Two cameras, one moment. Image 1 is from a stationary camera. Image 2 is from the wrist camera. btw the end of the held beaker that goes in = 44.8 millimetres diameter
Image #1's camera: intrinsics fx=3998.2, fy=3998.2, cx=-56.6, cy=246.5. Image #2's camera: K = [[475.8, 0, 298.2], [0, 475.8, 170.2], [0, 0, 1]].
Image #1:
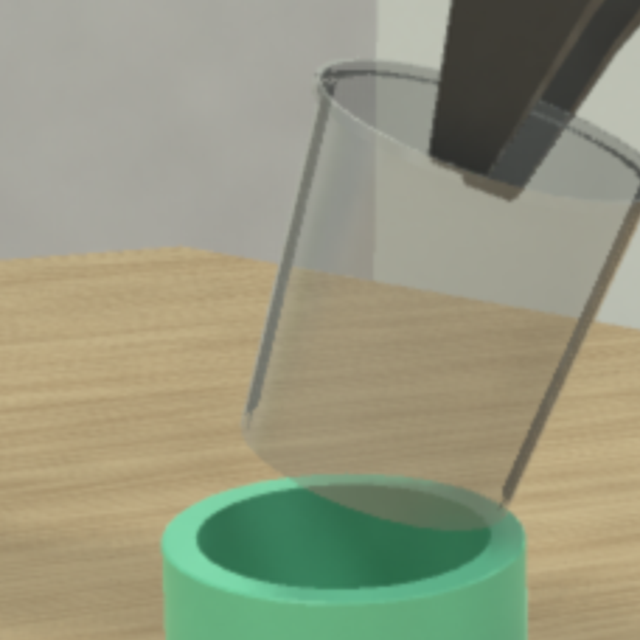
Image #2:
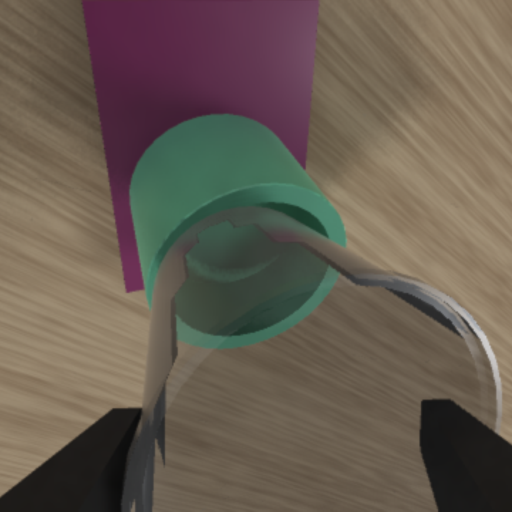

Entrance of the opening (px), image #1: (342, 534)
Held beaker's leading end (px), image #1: (373, 465)
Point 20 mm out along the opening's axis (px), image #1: (340, 416)
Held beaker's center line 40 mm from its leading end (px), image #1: (451, 238)
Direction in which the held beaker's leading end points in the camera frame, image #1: [-0.27, 0.91, 0.32]
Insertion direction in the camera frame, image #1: [0.05, 0.96, 0.28]
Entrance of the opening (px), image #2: (254, 273)
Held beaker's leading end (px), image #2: (244, 291)
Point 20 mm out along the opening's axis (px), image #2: (278, 326)
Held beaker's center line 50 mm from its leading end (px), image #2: (315, 424)
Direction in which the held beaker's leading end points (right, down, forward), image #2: [-0.33, -0.18, 0.93]
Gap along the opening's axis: 10.0 mm
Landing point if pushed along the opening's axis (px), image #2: (233, 266)
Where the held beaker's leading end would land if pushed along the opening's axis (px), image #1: (375, 523)
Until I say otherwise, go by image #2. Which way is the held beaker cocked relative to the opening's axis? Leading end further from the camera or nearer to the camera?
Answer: Further
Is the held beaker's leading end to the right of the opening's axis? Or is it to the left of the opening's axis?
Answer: Left
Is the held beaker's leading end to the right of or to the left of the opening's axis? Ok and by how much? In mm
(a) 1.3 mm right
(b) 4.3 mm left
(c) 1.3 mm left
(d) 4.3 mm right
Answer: b
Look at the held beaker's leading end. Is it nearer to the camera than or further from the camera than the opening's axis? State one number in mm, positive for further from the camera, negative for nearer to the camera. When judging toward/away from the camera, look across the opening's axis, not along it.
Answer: -5.7
